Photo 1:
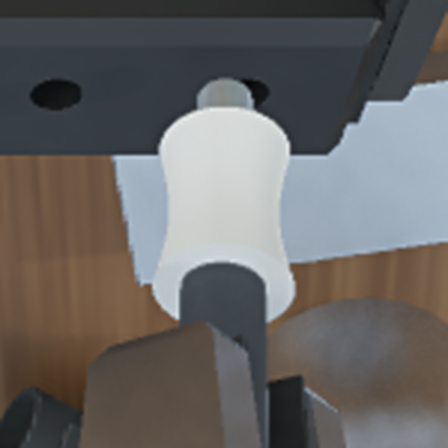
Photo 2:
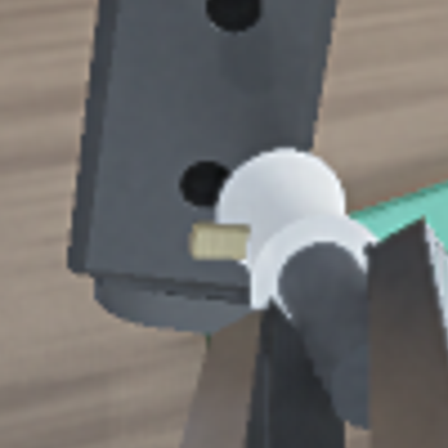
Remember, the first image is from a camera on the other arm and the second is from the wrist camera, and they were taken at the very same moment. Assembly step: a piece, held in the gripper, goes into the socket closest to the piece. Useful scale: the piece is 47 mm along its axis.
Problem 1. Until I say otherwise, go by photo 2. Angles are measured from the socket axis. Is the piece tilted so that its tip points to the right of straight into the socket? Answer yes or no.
no
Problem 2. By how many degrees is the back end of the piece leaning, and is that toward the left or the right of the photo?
10°, toward the right.
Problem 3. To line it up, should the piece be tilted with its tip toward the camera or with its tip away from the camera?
Tilt it 6° with its tip toward the camera.
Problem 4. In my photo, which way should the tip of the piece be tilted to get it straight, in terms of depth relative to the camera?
Toward the camera
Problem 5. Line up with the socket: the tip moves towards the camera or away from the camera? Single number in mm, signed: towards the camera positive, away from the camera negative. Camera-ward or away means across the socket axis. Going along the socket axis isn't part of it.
-2.3
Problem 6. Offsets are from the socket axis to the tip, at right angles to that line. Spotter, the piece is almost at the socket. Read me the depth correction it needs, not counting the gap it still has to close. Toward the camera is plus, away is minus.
-2.3 mm
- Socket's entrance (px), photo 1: (242,95)
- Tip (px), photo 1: (225,97)
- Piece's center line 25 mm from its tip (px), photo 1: (222,282)
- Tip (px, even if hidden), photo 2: (264,183)
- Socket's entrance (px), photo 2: (207,185)
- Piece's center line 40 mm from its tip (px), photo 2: (357,349)
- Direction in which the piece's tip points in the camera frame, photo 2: [-0.22, -0.28, 0.93]
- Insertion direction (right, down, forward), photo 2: [-0.06, -0.39, 0.92]
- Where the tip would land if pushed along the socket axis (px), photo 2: (263,164)
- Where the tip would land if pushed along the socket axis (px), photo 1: (220,64)
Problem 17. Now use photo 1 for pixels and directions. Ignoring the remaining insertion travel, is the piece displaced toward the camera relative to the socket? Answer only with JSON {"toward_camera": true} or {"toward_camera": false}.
{"toward_camera": true}
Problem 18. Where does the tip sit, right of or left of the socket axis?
Left
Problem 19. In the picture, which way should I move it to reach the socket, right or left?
right
